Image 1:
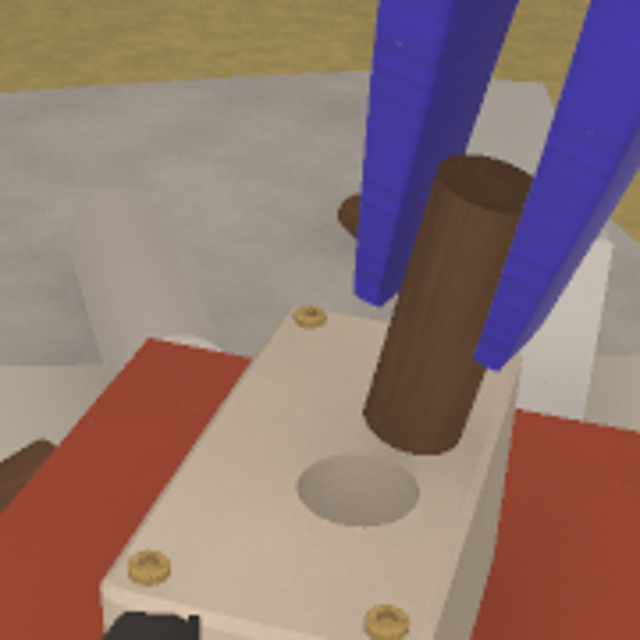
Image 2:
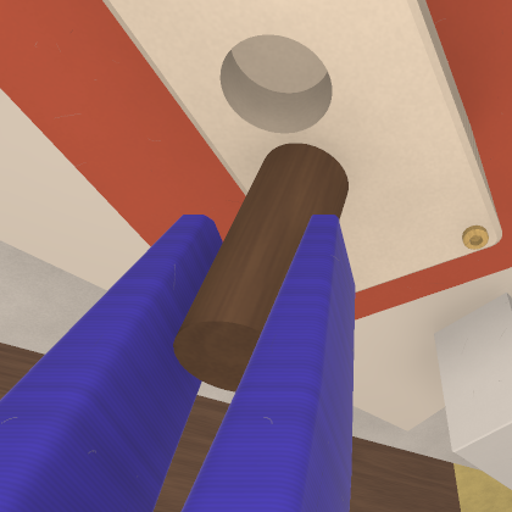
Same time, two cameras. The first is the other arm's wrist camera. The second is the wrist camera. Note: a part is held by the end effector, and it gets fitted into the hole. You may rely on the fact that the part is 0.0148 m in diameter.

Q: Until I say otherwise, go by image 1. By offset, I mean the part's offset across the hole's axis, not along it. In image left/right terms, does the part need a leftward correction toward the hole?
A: Yes
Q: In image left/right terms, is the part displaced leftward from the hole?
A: No
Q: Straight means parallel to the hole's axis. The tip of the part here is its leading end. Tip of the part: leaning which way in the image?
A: Left
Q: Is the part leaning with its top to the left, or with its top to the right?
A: Top to the right
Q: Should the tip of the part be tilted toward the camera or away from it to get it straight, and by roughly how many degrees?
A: Toward the camera, 5.5°
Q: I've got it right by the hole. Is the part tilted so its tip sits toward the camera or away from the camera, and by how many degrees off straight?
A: Tip away from the camera, 5.5°
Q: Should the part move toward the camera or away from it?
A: toward
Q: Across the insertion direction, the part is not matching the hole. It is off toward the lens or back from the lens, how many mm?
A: Back from the lens, 15 mm.
